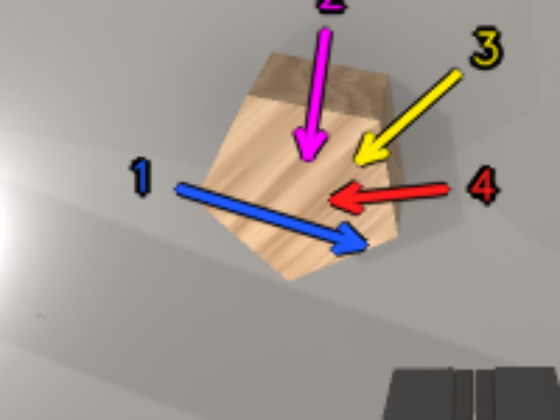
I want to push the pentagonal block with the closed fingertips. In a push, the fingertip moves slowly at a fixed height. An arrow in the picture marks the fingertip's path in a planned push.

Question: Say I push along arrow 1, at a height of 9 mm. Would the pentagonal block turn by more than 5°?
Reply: Yes
